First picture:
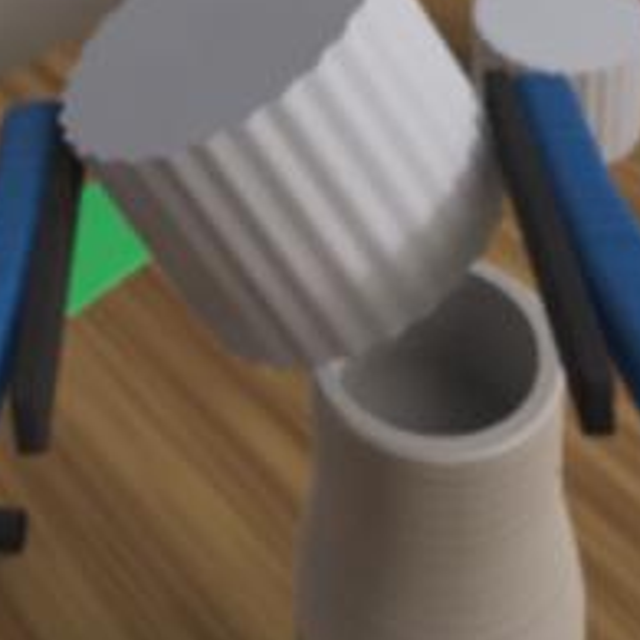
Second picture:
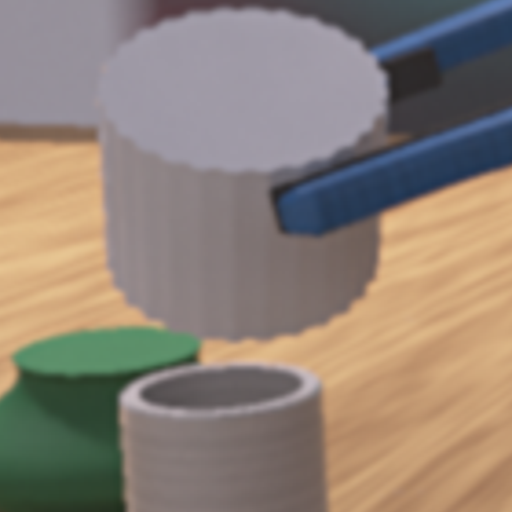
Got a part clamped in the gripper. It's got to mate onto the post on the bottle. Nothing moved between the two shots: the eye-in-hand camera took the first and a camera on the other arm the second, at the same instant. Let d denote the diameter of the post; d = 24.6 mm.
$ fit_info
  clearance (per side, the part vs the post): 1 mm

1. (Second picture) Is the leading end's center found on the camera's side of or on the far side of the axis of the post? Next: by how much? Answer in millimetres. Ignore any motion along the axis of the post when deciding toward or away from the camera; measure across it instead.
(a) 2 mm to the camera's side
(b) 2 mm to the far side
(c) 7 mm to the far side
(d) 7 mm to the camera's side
d
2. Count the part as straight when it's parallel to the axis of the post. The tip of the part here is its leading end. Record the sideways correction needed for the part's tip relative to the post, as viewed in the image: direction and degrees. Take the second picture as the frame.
Right, 2°
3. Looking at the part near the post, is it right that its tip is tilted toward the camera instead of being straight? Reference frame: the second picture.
No
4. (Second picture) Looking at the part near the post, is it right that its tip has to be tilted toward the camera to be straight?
Yes
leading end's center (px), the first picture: [348, 223]
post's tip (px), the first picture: [432, 345]
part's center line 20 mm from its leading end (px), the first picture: [237, 60]
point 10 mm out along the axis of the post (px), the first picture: [431, 272]
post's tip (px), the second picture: [221, 387]
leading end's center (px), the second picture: [244, 253]
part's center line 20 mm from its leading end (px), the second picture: [243, 115]
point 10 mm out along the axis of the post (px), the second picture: [216, 308]
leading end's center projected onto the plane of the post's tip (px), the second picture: [253, 399]
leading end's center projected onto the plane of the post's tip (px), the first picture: [355, 356]
